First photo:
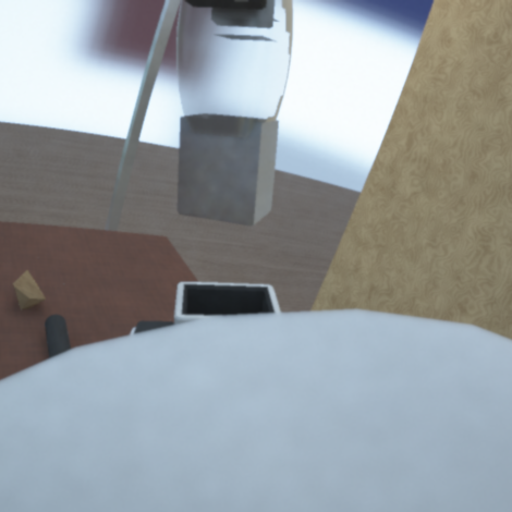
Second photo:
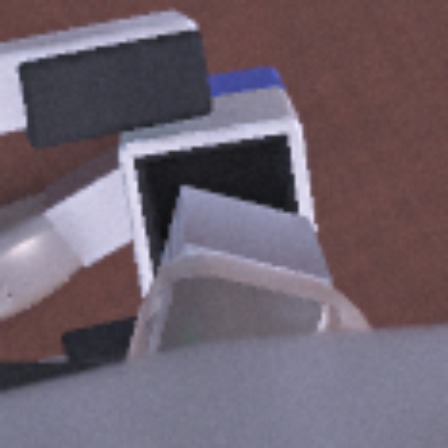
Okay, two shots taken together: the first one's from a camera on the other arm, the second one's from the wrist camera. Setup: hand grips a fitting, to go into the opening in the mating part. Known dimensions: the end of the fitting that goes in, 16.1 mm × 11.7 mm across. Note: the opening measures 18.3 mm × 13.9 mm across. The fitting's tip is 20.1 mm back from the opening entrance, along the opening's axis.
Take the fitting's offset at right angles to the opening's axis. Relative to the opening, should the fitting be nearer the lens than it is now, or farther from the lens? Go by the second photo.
Farther

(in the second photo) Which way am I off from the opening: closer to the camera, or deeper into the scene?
Closer to the camera.

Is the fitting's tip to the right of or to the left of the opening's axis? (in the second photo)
left

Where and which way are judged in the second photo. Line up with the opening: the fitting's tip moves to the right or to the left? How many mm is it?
1 mm right

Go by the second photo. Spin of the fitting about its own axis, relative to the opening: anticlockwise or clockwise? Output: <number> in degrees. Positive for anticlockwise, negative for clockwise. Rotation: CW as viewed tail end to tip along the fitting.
-24

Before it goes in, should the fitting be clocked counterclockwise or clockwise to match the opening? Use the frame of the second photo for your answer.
counterclockwise
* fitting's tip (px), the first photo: (225, 213)
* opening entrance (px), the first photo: (227, 299)
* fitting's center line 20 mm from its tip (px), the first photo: (231, 115)
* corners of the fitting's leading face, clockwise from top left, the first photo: (179, 214), (202, 202), (268, 213), (251, 226)
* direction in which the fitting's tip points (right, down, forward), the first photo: [-0.06, 0.87, 0.49]
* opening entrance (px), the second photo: (225, 240)
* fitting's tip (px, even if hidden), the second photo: (221, 284)
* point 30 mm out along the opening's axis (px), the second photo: (240, 336)
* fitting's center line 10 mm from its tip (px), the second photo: (226, 319)
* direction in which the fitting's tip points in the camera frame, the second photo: [-0.08, -0.35, 0.93]
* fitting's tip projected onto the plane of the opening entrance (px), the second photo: (213, 226)
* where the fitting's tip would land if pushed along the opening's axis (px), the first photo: (220, 301)

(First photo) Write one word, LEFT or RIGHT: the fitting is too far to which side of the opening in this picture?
LEFT

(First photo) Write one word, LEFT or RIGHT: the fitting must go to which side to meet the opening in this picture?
RIGHT

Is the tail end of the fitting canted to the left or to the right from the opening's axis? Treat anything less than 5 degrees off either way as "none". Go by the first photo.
none
